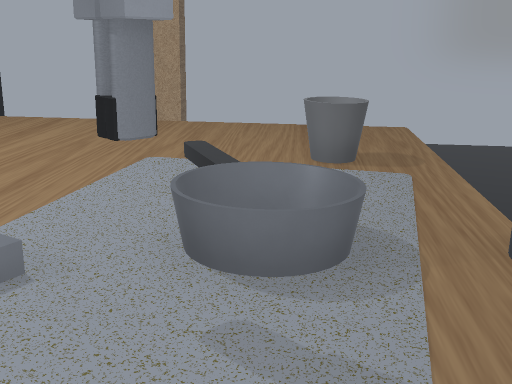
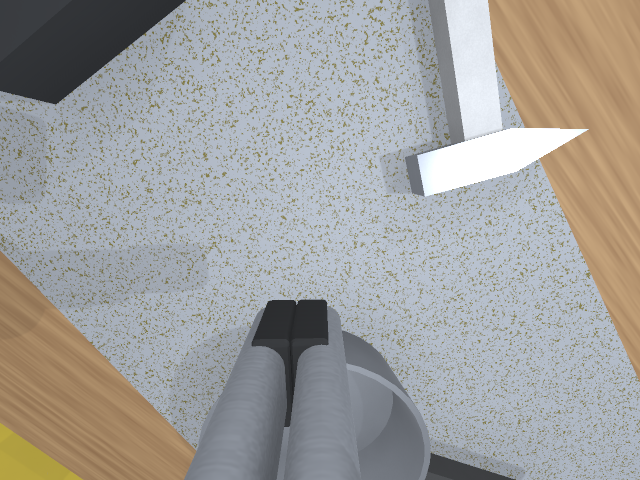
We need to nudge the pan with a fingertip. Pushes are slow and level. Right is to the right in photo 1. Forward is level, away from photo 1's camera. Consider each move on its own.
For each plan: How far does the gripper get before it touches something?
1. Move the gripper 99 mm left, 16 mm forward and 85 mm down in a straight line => About 105 mm
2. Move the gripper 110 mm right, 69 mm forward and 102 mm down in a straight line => About 73 mm
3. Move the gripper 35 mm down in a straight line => All the way
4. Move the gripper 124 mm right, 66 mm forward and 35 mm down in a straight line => All the way
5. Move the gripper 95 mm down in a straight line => About 90 mm
